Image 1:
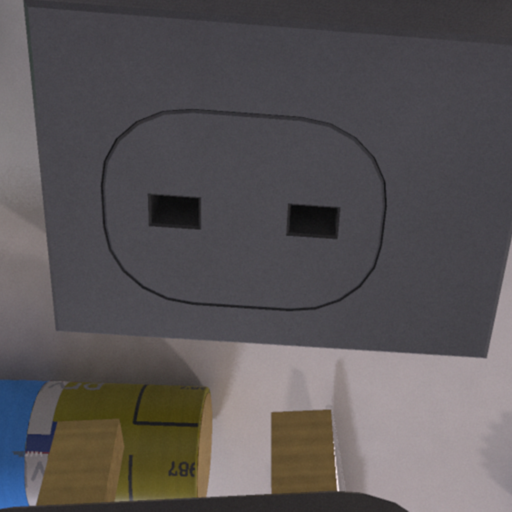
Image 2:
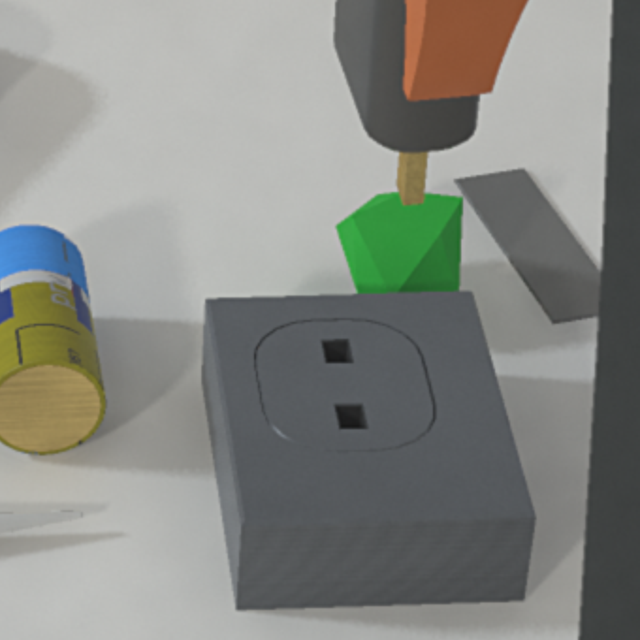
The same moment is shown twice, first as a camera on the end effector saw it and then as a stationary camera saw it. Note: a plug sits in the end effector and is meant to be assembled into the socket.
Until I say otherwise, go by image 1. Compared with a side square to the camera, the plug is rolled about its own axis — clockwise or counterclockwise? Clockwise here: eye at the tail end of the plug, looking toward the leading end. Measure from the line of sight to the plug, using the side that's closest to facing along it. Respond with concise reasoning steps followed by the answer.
Across its leading end, its midline runs from (61,432) to (331,419)
Square to the camera, that would run from (59,417) to (329,433)
So it's rolled about 8° counterclockwise
Answer: Counterclockwise

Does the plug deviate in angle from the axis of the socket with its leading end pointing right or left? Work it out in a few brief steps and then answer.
Leading end at (197,425)
10 mm back along its center line: (190,499)
If it were straight, that would be at (184,497)
The difference has a component of 7.1 px right
At about 10.4 px/mm, that's 7.1 / 10.4 = 0.7 mm
Its tail end leans asin(0.7 / 10) = 4° that way, so its leading end points left
Answer: Left

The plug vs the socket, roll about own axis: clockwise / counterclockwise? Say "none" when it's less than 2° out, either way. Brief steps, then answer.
Across its leading end, its midline runs from (61,432) to (331,419)
Matched to the socket, that would run from (60,424) to (330,427)
So it's rolled about 5° counterclockwise
Answer: Counterclockwise

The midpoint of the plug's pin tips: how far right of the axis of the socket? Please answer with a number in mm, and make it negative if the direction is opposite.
-1.1

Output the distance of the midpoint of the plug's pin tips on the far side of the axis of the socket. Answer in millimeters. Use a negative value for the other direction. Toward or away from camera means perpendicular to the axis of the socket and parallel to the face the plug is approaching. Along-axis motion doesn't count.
-6.7

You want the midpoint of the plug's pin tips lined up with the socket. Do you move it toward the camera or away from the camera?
Away
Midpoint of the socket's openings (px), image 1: (244,216)
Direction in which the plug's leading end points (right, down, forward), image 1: [-0.07, -0.55, 0.83]
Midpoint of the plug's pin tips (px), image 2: (397,161)
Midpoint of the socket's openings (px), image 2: (344,383)
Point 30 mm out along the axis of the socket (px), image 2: (354,266)
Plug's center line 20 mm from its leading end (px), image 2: (403,79)
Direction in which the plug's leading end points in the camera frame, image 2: [0.02, 0.74, 0.67]
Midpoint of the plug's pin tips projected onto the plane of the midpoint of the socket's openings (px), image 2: (376,381)
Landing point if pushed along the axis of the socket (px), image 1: (243,178)

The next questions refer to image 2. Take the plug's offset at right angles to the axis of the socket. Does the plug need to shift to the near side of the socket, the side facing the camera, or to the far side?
near

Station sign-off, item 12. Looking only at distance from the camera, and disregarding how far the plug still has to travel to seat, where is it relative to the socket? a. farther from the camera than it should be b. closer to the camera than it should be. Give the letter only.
a
